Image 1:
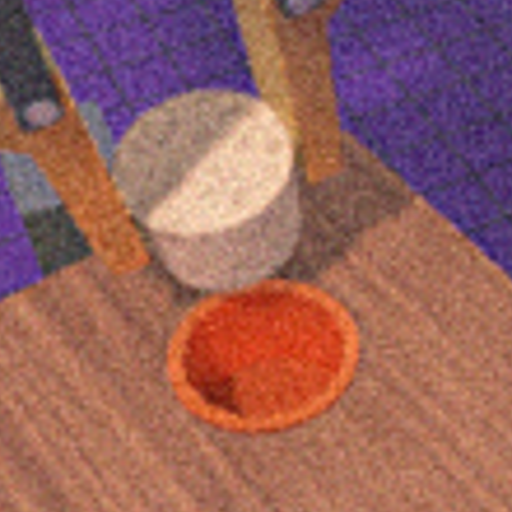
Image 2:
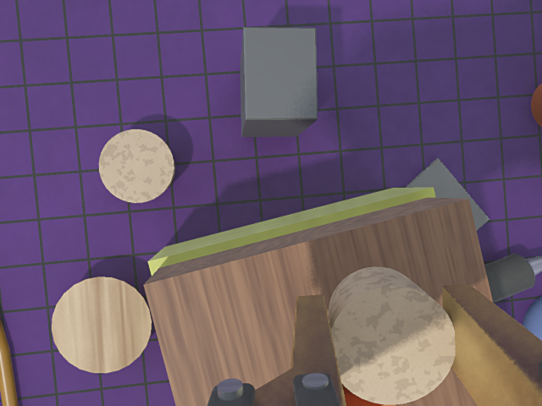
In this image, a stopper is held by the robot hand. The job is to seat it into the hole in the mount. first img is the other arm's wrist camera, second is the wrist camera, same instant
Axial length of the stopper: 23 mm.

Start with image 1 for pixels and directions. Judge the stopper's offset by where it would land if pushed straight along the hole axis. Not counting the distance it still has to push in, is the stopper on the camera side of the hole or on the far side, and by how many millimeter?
On the far side, 22 mm.

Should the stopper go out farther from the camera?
No

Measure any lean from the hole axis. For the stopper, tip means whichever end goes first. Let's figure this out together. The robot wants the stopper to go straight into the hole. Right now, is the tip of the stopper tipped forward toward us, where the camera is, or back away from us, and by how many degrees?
Back away from us, 9 degrees.

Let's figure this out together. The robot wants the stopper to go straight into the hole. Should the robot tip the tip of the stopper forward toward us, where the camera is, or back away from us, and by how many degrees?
Forward toward us, 9 degrees.

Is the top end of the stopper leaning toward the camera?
Yes

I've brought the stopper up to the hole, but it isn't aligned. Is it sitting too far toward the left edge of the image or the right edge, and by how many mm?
The left edge, 3 mm

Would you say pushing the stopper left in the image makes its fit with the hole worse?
Yes

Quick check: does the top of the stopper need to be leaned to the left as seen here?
No.

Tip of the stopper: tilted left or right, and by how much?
Right by 5°
